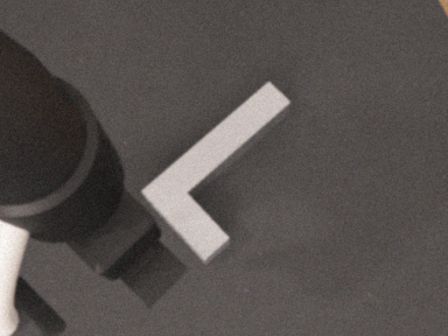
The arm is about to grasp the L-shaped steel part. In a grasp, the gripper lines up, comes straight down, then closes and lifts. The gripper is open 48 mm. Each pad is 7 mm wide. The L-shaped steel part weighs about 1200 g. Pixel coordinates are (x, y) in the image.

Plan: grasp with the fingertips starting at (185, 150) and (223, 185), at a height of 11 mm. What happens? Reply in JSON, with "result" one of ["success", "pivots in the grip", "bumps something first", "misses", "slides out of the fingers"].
{"result": "success"}
